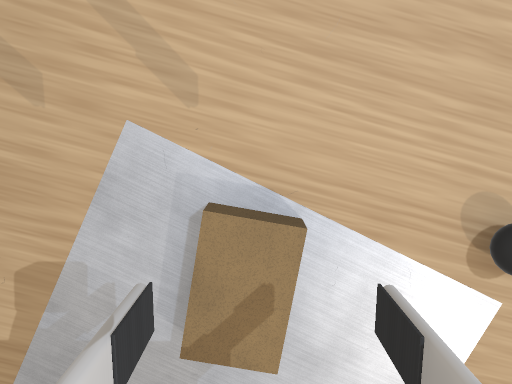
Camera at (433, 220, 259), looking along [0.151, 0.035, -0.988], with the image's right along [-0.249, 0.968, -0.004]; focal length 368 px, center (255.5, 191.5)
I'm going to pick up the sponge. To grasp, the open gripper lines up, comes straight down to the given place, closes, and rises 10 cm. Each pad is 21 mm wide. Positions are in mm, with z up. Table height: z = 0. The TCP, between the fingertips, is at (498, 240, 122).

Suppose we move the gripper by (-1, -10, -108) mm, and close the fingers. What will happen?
It's held firmly, and lifts cleanly.

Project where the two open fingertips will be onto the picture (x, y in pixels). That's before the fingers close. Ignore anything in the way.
(184, 229) and (312, 230)

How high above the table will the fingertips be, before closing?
14 mm
